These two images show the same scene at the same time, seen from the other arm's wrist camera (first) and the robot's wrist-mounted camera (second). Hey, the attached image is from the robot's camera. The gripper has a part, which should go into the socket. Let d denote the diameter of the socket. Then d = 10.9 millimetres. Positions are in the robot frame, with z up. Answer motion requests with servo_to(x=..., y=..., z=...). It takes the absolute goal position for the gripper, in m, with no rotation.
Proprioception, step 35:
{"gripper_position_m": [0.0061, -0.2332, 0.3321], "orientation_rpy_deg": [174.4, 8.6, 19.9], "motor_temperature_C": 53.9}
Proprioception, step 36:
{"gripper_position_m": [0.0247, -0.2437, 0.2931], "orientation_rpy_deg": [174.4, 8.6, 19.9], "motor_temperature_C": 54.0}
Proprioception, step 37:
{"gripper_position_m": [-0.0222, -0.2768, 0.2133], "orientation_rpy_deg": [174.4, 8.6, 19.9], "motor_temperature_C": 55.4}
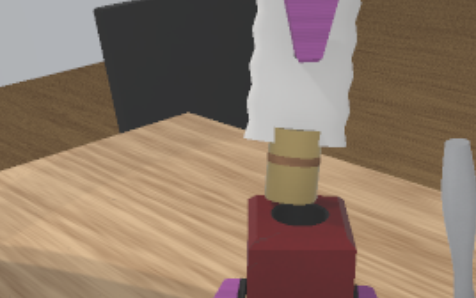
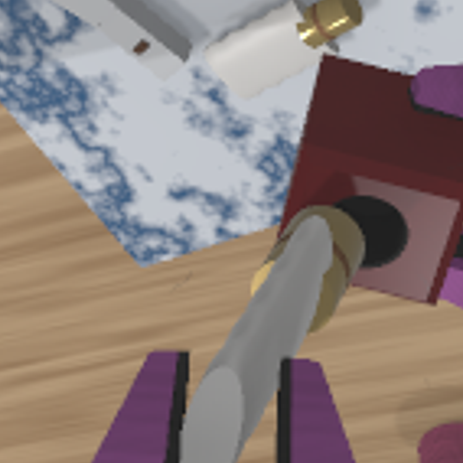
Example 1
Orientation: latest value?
[174.4, 8.6, 19.9]
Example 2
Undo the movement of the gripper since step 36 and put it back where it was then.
servo_to(x=0.0247, y=-0.2437, z=0.2931)
